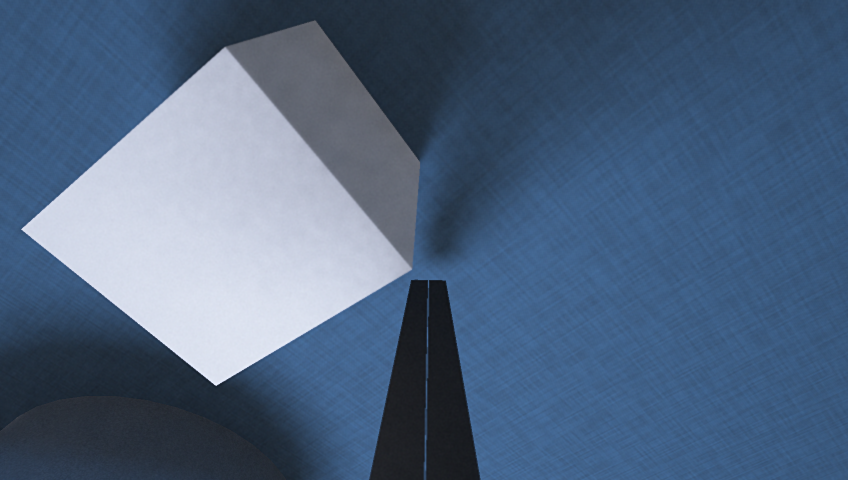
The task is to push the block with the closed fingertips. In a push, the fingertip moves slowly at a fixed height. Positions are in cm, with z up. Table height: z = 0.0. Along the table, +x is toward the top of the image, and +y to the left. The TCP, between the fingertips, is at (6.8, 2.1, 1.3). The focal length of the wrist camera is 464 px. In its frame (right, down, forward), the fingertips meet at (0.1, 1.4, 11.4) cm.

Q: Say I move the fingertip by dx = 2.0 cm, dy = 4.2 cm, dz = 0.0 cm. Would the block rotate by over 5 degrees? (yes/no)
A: yes

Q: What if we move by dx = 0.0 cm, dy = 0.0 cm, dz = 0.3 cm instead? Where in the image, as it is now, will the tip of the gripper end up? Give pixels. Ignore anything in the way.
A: (428, 302)
